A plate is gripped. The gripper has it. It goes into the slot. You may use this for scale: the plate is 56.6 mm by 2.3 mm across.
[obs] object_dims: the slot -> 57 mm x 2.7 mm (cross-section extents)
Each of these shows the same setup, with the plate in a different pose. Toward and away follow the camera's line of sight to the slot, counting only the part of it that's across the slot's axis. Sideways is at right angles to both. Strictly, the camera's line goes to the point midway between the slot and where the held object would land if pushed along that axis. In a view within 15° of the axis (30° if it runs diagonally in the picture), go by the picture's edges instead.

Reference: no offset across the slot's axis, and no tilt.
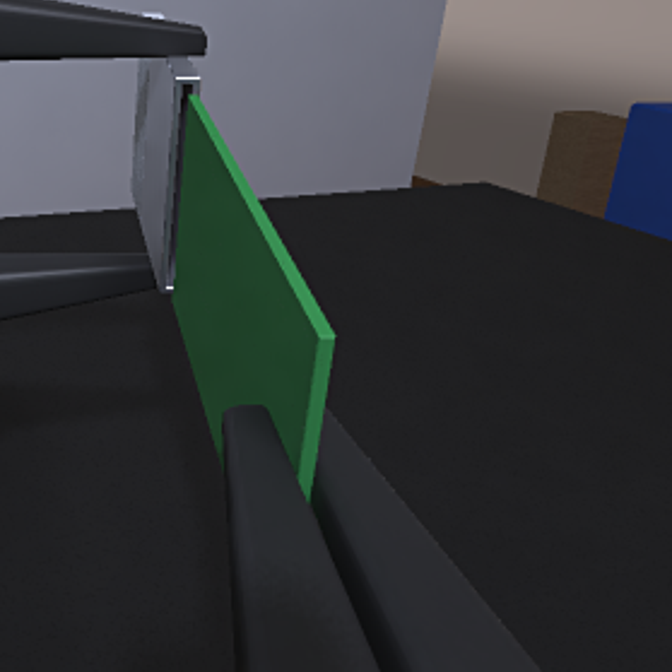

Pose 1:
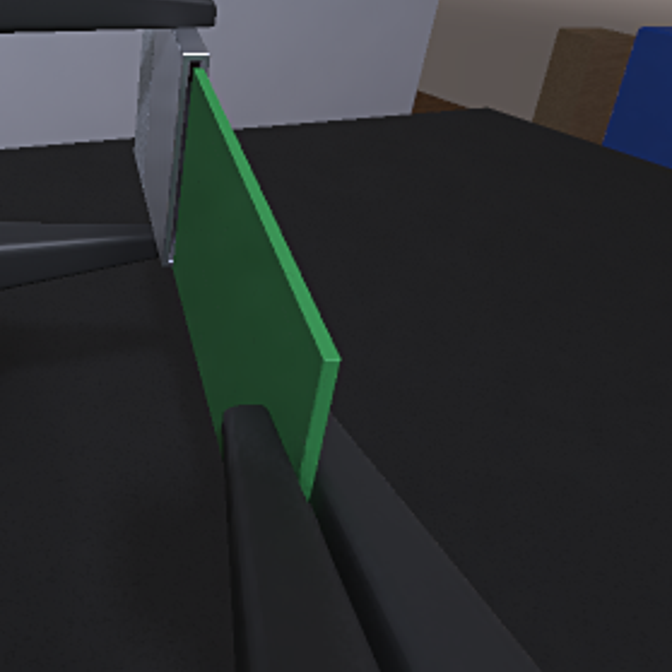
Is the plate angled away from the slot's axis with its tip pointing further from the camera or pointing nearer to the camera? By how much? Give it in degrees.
0°

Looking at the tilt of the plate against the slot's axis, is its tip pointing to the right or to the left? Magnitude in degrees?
0°
